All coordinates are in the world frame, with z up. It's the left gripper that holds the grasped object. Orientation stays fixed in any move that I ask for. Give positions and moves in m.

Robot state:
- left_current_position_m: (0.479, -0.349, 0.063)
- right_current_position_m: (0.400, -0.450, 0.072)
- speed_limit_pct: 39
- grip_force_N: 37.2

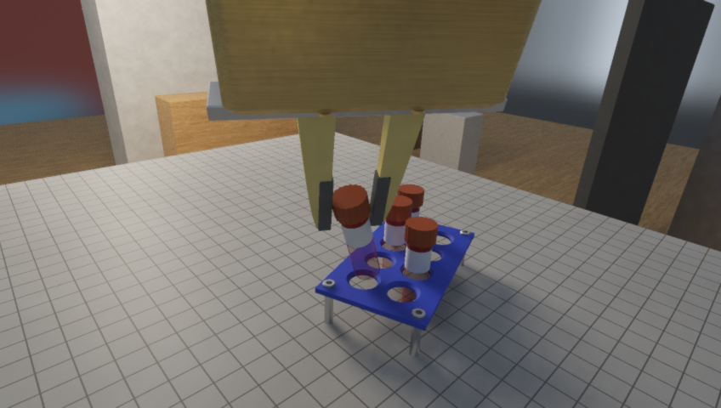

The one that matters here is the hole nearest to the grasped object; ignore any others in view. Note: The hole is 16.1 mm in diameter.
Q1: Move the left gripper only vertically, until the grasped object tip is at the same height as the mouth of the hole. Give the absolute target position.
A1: (0.479, -0.349, 0.059)
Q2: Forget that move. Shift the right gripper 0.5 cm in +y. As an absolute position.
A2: (0.400, -0.445, 0.072)
